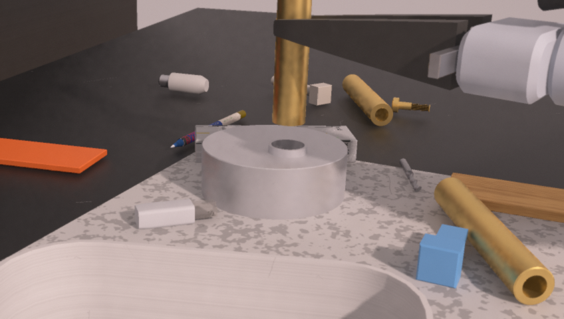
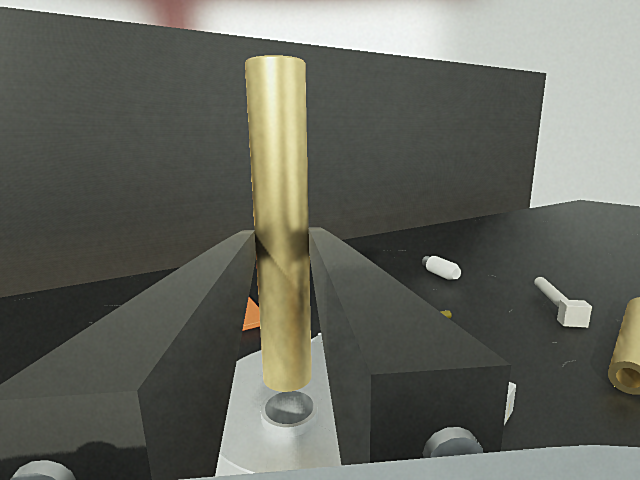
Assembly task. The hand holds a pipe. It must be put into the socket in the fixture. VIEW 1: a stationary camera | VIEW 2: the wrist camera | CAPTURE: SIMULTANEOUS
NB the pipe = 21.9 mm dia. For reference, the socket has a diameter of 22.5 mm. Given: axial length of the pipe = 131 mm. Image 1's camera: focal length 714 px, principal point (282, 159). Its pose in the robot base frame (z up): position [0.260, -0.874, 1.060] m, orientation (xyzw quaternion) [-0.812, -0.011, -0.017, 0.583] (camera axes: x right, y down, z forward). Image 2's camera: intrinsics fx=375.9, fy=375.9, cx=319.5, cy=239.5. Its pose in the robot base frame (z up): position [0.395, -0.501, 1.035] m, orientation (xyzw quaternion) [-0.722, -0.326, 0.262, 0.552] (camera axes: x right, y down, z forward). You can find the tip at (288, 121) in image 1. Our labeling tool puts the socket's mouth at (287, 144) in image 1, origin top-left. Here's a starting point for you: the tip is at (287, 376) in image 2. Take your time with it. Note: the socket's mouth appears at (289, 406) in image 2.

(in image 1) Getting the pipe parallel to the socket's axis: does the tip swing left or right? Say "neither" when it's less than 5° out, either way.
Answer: neither

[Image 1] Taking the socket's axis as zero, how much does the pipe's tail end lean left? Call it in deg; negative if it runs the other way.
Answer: 0
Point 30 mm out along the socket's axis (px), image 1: (289, 101)
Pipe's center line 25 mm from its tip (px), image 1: (290, 84)
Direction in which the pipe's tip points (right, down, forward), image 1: [-0.04, 0.95, 0.32]
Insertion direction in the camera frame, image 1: [-0.04, 0.95, 0.32]
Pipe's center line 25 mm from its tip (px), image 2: (285, 326)
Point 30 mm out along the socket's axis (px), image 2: (286, 348)
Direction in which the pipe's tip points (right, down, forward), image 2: [0.01, 0.97, 0.26]
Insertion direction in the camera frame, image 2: [0.02, 0.97, 0.25]
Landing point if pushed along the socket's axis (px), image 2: (288, 406)
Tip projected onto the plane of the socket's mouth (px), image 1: (287, 144)
